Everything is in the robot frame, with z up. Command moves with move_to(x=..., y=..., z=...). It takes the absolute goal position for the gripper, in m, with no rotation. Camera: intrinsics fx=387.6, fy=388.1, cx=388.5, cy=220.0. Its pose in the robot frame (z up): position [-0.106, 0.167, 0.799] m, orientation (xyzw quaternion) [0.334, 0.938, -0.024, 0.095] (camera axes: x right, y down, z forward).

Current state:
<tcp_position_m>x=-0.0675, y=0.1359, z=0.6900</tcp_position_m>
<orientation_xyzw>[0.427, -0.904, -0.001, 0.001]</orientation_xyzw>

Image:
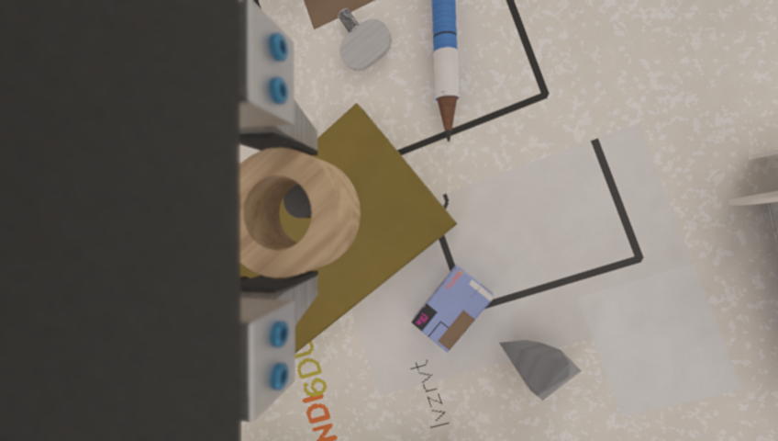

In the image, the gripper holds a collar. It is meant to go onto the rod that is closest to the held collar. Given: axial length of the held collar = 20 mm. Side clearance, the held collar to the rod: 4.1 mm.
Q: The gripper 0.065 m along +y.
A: move_to(x=-0.0675, y=0.2009, z=0.6900)
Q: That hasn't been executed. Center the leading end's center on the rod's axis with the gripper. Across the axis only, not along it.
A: move_to(x=-0.0680, y=0.1308, z=0.6900)
